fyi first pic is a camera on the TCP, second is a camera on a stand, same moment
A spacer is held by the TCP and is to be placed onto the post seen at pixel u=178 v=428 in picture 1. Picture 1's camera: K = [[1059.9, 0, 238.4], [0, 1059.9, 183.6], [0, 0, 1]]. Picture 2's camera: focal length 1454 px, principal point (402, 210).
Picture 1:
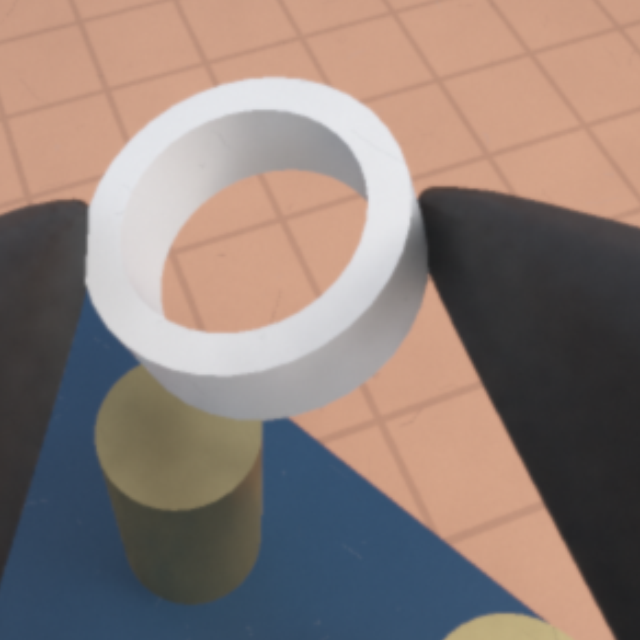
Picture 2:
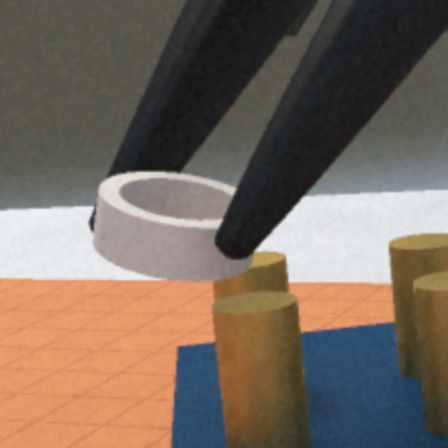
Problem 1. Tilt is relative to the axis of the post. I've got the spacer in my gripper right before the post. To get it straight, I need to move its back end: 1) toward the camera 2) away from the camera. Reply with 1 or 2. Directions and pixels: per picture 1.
2
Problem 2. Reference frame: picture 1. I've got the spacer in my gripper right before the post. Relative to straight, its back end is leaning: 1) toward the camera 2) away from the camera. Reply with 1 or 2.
1
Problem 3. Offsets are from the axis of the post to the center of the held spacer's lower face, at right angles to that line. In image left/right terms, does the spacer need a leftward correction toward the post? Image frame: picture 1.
Yes
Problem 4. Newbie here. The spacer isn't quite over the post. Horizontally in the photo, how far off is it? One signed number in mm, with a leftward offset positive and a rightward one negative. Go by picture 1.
-15 mm
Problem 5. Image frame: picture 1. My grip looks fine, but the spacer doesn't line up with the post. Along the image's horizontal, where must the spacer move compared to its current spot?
To the left of it.
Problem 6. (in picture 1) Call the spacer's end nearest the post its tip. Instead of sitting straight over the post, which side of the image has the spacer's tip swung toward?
Right
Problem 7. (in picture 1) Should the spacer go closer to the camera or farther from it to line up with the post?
Closer
